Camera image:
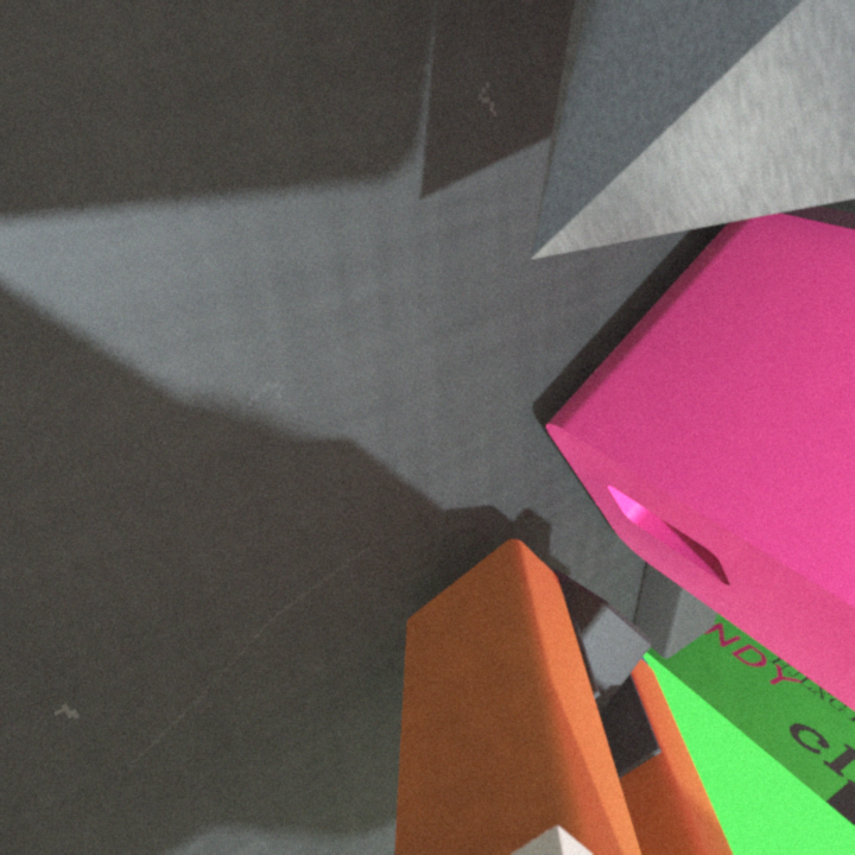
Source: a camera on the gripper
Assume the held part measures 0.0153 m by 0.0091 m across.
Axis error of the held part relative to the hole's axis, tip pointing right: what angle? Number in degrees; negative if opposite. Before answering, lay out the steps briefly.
Tip at (600, 601)
10 mm back along its center line: (553, 662)
If it were straight, that would be at (550, 660)
The difference has a component of 4.2 px right
At about 8.21 px/mm, that's 4.2 / 8.21 = 0.5 mm
Its tail end leans asin(0.5 / 10) = 3° that way, so its tip points left
Final answer: -3
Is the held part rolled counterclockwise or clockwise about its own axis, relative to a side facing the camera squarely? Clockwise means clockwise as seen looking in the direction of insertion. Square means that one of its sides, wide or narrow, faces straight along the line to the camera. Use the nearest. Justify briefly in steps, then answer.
Across its tip, its midline runs from (581, 584) to (620, 618)
Square to the camera, that would run from (576, 582) to (625, 621)
So it's rolled about 35° clockwise
Final answer: clockwise
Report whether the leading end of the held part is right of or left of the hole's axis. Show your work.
Tip at (600, 601), hole at (666, 534)
Gap along the axis ≈ 11.9 mm
Pushed straight in, it lands at (659, 533)
Its miss has a component of 5.9 px left
Scale that way ≈ 8.16 px/mm
Offset = 5.9 / 8.16 = 0.7 mm
Final answer: left
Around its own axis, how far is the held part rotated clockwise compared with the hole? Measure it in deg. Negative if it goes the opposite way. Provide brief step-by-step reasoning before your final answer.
Across its tip, its midline runs from (581, 584) to (620, 618)
Matched to the hole, that would run from (591, 591) to (609, 611)
So it's rolled about 30° counterclockwise
Final answer: -30
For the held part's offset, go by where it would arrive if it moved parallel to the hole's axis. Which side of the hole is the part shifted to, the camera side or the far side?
The far side, 2.5 mm.
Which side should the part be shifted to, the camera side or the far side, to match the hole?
The camera side, 2.5 mm.
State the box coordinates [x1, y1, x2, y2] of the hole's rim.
[604, 481, 732, 589]
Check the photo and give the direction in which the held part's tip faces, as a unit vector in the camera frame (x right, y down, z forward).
[0.64, -0.77, 0.09]
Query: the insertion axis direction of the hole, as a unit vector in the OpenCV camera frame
[0.67, -0.73, 0.08]
